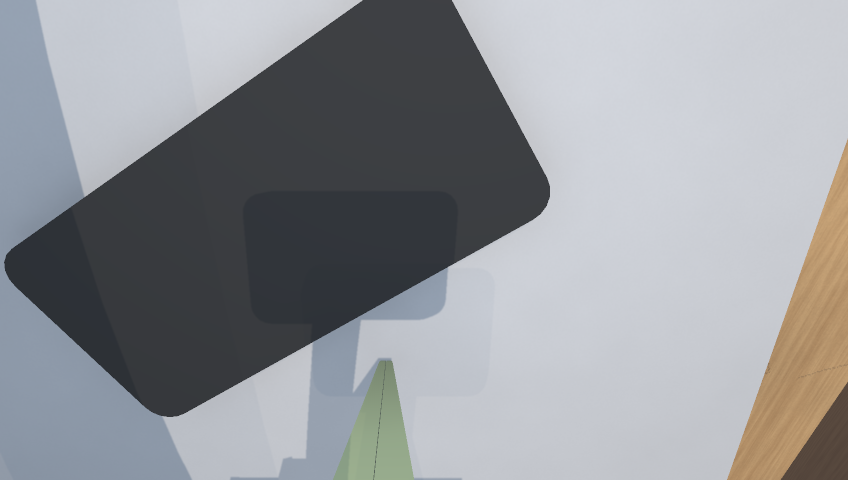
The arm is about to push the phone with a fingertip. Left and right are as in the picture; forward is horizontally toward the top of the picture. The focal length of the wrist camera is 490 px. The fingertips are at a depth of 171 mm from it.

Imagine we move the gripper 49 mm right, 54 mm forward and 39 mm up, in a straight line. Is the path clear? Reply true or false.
true

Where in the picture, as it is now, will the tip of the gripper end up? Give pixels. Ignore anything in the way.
(577, 281)

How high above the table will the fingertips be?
43 mm
